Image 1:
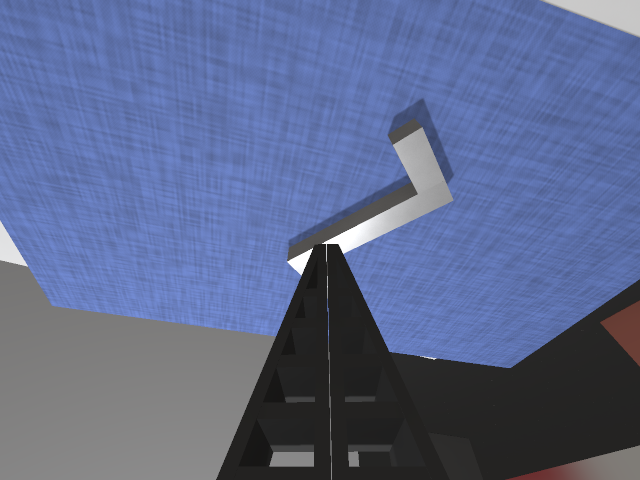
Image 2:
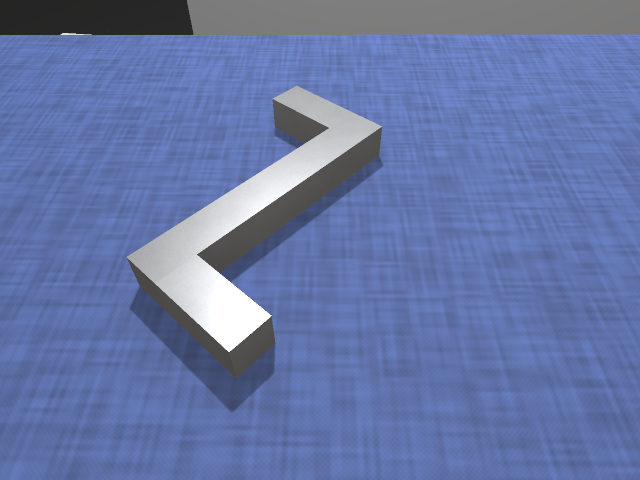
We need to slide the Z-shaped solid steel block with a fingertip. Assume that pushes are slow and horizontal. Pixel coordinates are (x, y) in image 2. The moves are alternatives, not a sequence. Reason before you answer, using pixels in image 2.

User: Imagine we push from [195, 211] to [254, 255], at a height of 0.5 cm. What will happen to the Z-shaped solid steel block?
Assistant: Center of mass: [273, 197]
Looking along the push, its line passes 3.2 cm right of the center of mass.
Pushing on the right turns it counterclockwise.
Answer: It slides, and turns counterclockwise by about 25° (seen from above).

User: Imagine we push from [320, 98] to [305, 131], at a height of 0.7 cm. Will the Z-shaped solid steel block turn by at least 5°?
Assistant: Center of mass: [273, 197]
The line of the push goes through the center of mass.
That leaves almost no lever to turn it.
Answer: No
